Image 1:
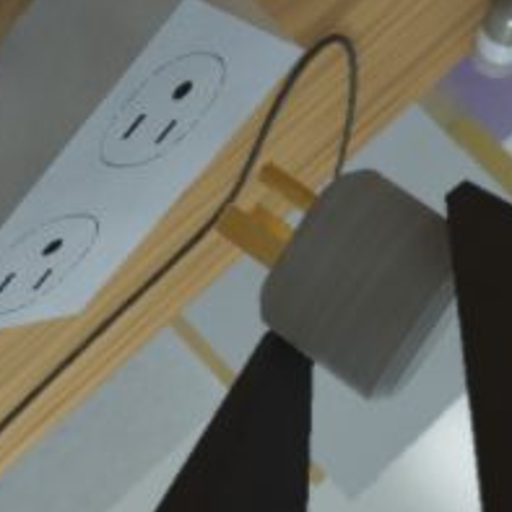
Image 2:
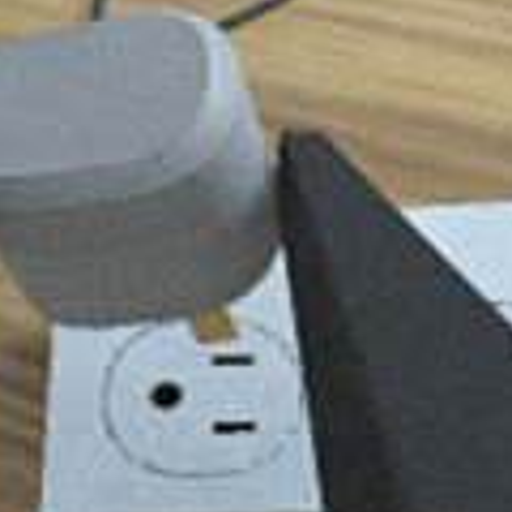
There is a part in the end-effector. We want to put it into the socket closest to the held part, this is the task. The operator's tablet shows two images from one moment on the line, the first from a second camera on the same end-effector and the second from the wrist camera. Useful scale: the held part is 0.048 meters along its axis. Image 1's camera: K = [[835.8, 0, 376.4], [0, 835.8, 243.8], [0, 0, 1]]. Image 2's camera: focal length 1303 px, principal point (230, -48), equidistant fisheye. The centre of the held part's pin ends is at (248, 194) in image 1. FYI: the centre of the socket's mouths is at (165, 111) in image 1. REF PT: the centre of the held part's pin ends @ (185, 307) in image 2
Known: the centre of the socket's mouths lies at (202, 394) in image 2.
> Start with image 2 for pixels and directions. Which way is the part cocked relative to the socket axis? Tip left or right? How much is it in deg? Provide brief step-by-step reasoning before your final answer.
Tip at (185, 307)
30 mm back along its center line: (125, 183)
If it were straight, that would be at (168, 178)
The difference has a component of 43.4 px left
At about 7.7 px/mm, that's 43.4 / 7.7 = 5.6 mm
Its back end leans asin(5.6 / 30) = 11° that way, so its tip points right
Answer: 11 degrees right
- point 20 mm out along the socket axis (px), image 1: (227, 177)
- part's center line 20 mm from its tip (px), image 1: (325, 249)
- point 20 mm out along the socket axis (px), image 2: (193, 328)
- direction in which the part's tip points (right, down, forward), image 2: [0.24, 0.73, 0.64]
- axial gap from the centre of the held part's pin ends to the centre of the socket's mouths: 25.7 mm
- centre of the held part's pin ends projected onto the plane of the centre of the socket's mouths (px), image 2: (197, 394)
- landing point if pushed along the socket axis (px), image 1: (167, 109)
